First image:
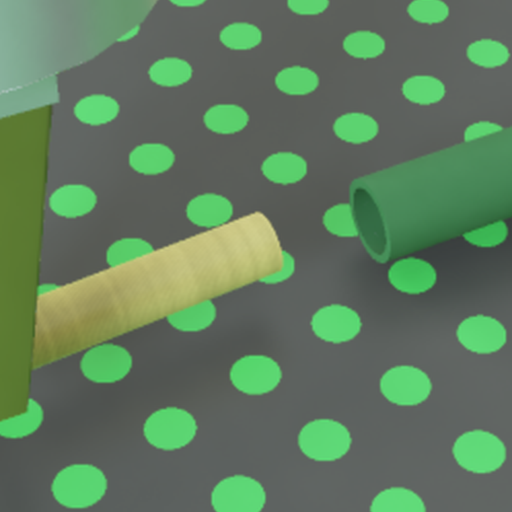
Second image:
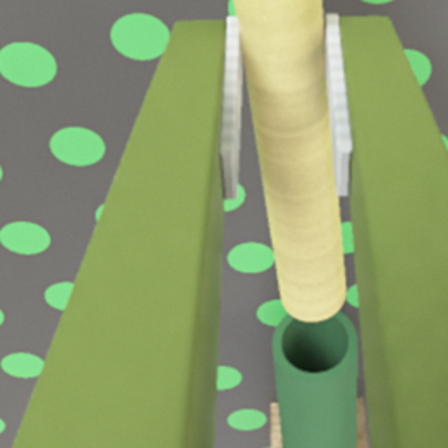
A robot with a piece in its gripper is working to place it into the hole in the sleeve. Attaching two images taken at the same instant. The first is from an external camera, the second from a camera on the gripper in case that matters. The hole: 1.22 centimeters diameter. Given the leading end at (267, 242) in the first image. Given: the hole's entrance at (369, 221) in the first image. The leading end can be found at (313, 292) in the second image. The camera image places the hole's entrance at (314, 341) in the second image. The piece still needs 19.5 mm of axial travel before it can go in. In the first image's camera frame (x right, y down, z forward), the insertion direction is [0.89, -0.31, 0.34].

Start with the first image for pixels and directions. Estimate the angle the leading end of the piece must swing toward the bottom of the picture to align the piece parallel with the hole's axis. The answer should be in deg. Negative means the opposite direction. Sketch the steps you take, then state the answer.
Leading end at (267, 242)
30 mm back along its center line: (103, 306)
If it were straight, that would be at (100, 300)
The difference has a component of 6.8 px toward the bottom of the picture
At about 6.19 px/mm, that's 6.8 / 6.19 = 1.1 mm
Its tail end leans asin(1.1 / 30) = 2° that way, so its leading end points toward the top of the picture
Final answer: 2
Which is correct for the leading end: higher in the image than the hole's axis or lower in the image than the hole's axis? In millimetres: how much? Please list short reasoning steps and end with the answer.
Leading end at (267, 242), hole at (369, 221)
Gap along the axis ≈ 19.5 mm
Pushed straight in, it lands at (370, 206)
Its miss has a component of 13.4 px toward the top of the picture
Scale that way ≈ 5.8 px/mm
Offset = 13.4 / 5.8 = 2.3 mm
Final answer: 2.3 mm higher
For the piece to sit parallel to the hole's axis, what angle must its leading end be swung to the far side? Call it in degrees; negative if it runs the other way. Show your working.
If it were straight, the piece would be seen about 73° from end-on
It's seen about 71° from end-on
Its tail end leans 73 - 71 = 2° to the near side, so its leading end points to the far side
Final answer: -2
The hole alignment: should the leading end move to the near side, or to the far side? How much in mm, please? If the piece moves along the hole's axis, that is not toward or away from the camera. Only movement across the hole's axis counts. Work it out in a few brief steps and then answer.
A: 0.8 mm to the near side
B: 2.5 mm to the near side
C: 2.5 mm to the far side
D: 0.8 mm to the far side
The first image: leading end at (267, 242), hole at (369, 221)
The second image: leading end at (313, 292), hole at (314, 341)
Let g be the gap along the axis, d the offset away from the first image's camera, and s the offset downward in the first image
s ≈ -2.3 mm
In the first image it looks 17.3 mm out along the axis: 0.94 g + 0.35 d = 17.3
In the second image it looks 0.1 mm across the axis (right is positive): 0.65 d - 0.76 s = 0.1
Solving: g = 19.3 mm, d = -2.5 mm
Final answer: C
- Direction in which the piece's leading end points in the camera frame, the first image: [0.86, -0.34, 0.37]
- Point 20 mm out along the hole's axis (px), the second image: (312, 272)
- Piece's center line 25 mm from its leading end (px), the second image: (300, 188)
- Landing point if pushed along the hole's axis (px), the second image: (316, 359)
